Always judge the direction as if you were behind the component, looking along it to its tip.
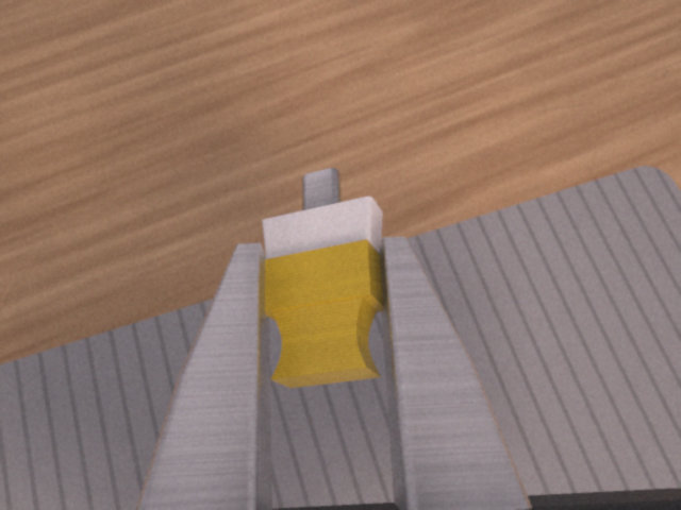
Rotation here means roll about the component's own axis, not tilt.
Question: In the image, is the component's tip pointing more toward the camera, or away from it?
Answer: away

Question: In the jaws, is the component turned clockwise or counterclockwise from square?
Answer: counterclockwise
